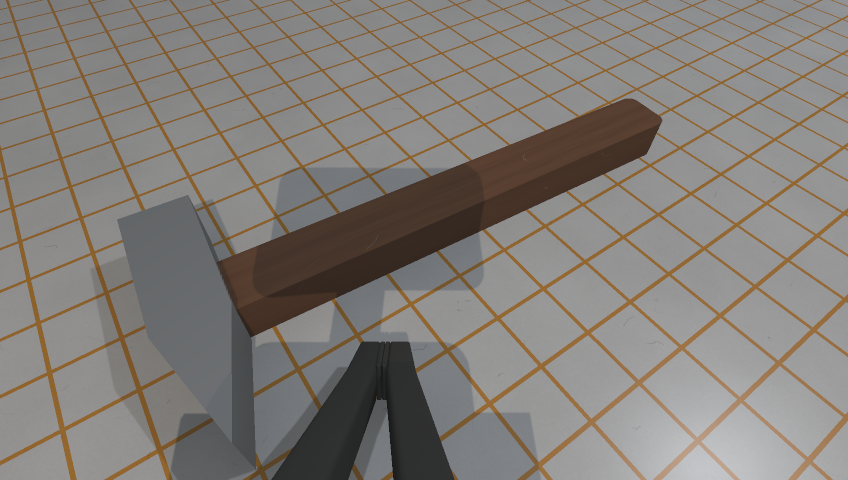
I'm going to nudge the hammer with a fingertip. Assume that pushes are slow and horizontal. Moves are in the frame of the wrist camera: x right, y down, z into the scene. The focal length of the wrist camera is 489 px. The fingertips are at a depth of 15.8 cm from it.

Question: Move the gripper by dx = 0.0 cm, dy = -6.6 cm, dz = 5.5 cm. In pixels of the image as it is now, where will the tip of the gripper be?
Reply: (395, 175)

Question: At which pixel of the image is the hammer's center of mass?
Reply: (232, 288)

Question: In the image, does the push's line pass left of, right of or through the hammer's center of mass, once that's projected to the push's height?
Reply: Right of it

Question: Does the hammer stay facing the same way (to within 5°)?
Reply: No

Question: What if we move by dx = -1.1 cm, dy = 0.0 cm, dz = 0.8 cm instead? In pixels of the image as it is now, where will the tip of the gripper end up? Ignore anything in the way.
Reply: (353, 352)
